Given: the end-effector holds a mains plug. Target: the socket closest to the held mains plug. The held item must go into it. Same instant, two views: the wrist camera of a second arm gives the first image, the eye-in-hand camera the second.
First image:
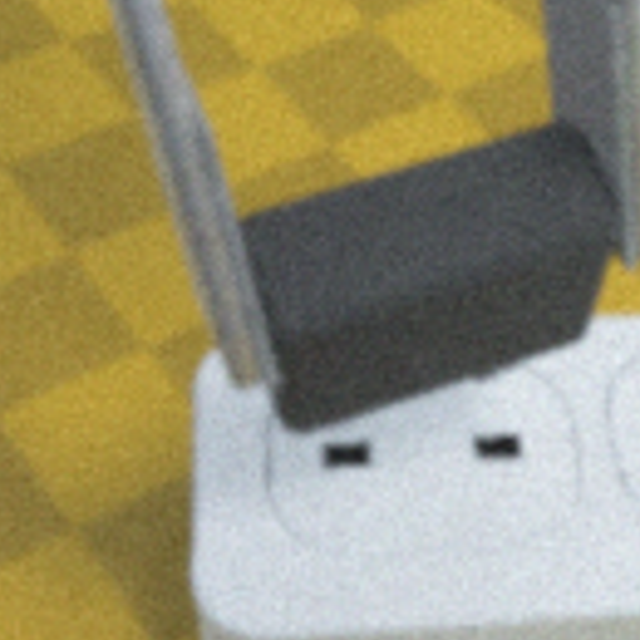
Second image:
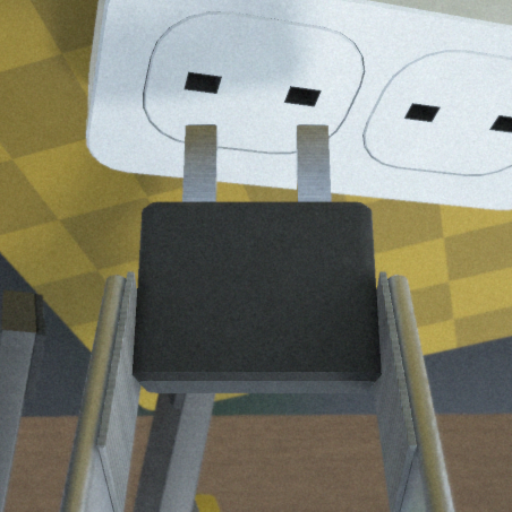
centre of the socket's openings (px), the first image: (423, 451)
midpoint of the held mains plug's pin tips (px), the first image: (417, 391)
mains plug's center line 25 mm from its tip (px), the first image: (423, 318)
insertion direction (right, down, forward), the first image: [-0.07, 0.65, 0.76]
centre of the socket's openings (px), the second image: (253, 90)
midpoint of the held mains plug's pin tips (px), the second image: (256, 128)
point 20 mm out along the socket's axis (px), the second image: (264, 157)
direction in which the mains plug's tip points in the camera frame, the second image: [0.00, -0.93, 0.37]
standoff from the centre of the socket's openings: 12.6 mm
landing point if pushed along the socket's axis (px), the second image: (250, 86)
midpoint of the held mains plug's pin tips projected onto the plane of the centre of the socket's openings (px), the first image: (416, 447)

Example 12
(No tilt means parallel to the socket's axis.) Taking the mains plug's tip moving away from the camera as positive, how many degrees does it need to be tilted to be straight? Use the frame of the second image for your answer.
17°

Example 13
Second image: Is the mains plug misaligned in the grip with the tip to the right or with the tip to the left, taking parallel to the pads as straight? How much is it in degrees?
0°

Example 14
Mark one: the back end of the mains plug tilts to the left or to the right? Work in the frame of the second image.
left

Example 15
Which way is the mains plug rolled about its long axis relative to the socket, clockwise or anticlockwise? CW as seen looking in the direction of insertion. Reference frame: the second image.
anticlockwise

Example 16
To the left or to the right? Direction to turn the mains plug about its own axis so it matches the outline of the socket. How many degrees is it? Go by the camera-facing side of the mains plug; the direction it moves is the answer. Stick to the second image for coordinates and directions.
16° right

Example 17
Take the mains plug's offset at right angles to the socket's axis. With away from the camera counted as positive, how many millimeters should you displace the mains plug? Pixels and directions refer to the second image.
1.1 mm

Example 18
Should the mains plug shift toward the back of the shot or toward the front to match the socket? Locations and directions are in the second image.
Toward the back

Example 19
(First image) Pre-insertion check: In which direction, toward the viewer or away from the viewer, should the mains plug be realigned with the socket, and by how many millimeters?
Toward the viewer, 0.7 mm

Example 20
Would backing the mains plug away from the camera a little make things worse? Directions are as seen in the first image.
Yes
